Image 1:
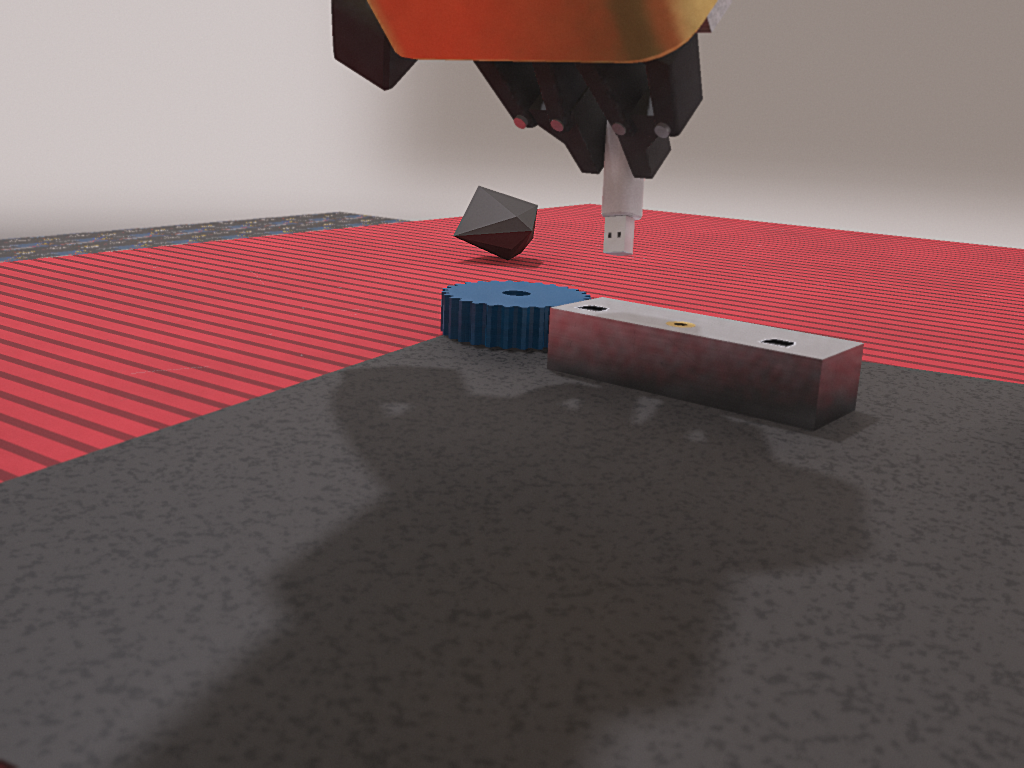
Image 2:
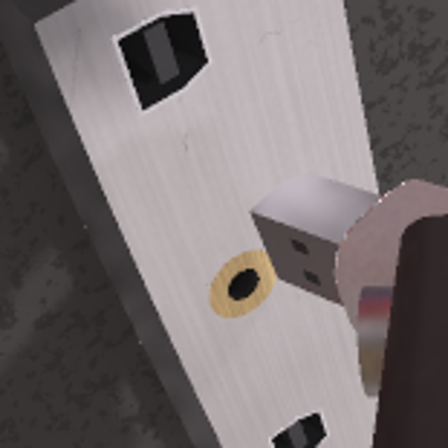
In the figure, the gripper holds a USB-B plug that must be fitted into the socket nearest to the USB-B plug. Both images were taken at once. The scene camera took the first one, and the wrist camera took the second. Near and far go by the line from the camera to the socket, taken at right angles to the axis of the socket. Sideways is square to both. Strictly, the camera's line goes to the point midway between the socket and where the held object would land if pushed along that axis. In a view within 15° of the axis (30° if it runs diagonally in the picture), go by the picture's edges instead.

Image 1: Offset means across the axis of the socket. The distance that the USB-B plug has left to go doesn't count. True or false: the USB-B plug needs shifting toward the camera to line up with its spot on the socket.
False
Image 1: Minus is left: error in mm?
7.3 mm
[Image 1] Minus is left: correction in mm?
-7.3 mm
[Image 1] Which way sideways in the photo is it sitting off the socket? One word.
right
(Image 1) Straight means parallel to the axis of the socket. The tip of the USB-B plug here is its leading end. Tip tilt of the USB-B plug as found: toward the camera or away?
As found, the tip is tilted 16.1° toward the camera.
